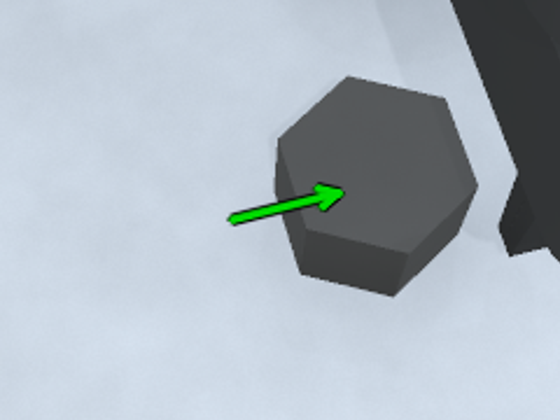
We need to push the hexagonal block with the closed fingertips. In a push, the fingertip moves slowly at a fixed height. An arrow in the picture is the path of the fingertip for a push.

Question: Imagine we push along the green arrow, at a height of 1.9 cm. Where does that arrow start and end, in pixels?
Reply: From [232, 219] to [338, 193]

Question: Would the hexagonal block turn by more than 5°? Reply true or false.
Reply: false
